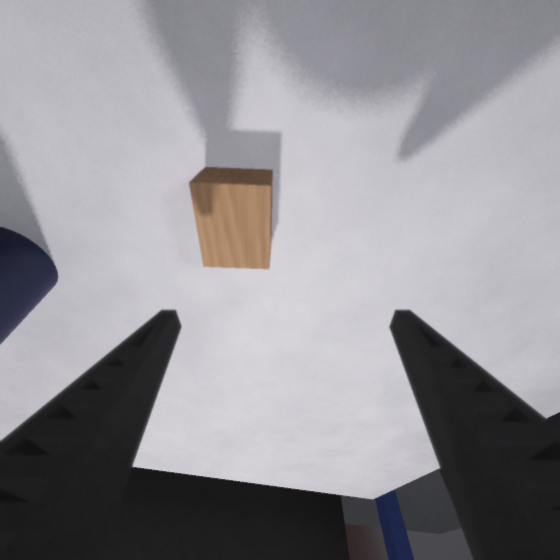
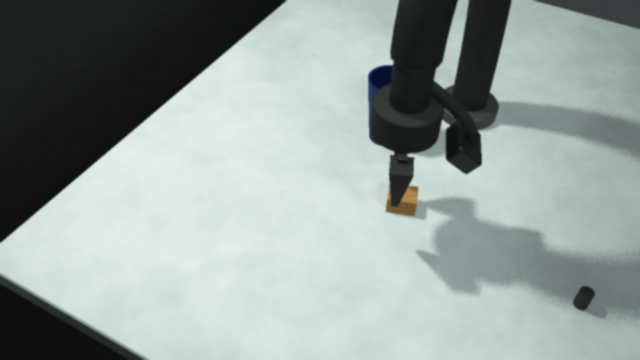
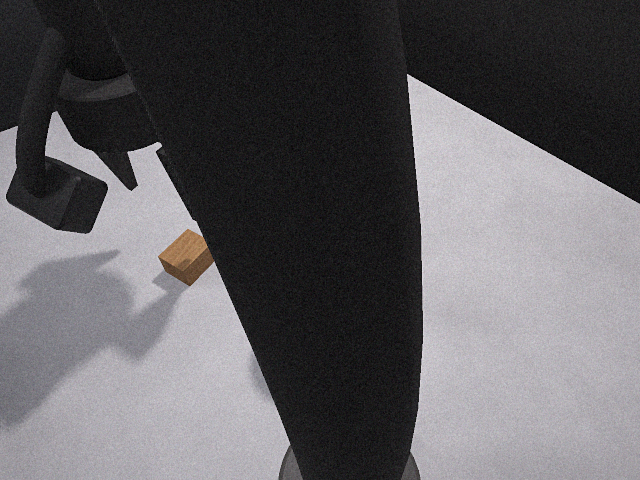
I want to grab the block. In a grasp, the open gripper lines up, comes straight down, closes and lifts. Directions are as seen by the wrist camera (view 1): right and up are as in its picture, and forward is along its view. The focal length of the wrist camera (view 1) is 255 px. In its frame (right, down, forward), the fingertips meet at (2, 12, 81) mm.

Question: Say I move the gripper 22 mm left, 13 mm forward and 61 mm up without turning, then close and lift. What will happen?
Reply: The fingers miss it, and close on air.

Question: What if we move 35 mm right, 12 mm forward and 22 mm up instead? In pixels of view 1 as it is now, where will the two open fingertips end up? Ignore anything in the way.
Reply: (287, 253) and (474, 252)

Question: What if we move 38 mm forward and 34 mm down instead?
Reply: (211, 377) and (355, 378)

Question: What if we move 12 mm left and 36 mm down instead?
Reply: (141, 429) and (354, 431)

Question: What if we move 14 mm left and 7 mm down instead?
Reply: (134, 340) and (347, 341)

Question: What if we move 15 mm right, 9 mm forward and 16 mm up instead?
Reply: (231, 269) and (423, 268)

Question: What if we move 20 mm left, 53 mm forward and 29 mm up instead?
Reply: (180, 249) and (308, 248)

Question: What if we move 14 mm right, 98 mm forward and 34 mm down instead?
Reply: (253, 345) and (350, 345)

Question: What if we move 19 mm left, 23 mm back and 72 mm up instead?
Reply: (58, 20) and (354, 14)
